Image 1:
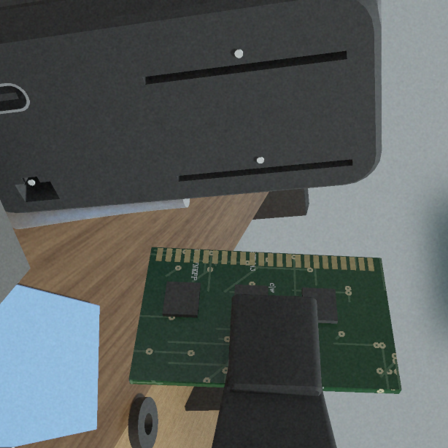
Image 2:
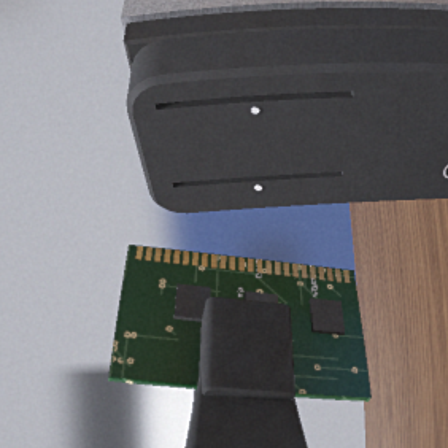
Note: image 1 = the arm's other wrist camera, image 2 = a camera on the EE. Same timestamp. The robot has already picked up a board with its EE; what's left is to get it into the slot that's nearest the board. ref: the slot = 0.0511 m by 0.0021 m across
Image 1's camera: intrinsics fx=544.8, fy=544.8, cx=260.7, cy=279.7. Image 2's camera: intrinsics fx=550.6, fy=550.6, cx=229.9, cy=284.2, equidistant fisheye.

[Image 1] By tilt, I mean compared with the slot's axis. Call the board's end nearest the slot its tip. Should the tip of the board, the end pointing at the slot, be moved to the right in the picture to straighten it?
Yes
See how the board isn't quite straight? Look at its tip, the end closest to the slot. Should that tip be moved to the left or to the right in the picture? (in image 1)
Right
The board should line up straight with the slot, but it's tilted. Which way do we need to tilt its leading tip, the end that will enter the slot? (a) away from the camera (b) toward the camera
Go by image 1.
a
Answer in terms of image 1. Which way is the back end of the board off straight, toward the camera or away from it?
Away from the camera, by 5°.
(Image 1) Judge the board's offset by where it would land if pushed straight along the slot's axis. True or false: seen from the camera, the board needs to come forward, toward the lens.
False
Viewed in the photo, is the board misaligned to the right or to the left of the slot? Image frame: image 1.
Right
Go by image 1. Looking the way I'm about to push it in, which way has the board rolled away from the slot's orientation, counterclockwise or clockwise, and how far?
Clockwise, 13°.
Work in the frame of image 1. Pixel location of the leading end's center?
(267, 254)
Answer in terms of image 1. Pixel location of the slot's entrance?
(262, 170)
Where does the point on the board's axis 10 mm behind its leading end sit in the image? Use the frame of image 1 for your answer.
(266, 290)
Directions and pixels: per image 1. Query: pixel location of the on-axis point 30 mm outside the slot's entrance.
(254, 243)
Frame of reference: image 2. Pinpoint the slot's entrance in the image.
(254, 98)
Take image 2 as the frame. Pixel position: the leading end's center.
(243, 258)
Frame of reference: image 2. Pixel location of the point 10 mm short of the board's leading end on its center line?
(244, 296)
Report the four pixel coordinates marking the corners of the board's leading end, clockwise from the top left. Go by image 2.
(131, 243), (351, 269), (349, 273), (131, 248)
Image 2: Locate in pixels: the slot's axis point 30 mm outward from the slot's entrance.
(264, 185)
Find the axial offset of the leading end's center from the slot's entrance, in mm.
43.1 mm
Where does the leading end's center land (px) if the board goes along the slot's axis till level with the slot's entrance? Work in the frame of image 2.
(235, 125)
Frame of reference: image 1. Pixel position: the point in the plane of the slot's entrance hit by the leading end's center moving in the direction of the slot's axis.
(277, 142)
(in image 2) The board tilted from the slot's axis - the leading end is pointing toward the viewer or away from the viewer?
Away
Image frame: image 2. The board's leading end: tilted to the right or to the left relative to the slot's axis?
Right
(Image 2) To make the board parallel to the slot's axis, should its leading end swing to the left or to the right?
Left
